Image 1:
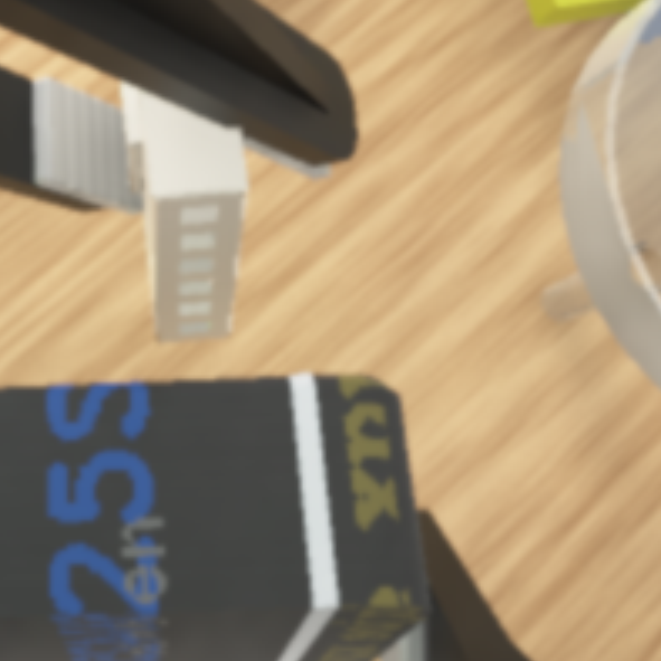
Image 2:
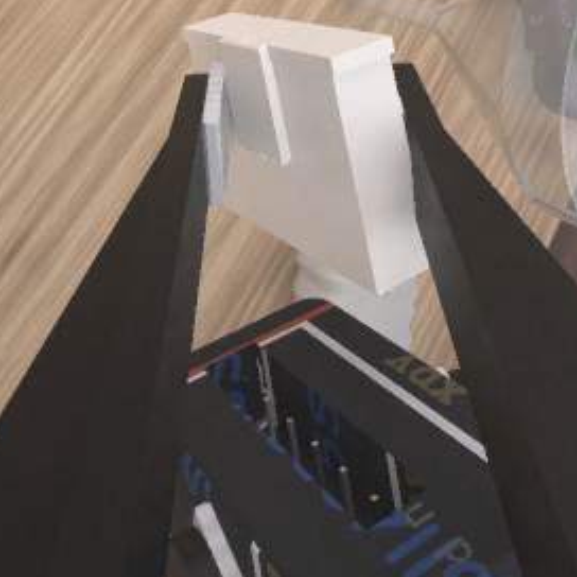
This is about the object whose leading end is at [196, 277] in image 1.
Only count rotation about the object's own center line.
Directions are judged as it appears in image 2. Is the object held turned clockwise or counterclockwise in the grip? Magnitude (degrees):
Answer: Counterclockwise, 32 deg
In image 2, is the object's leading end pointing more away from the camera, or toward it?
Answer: Away
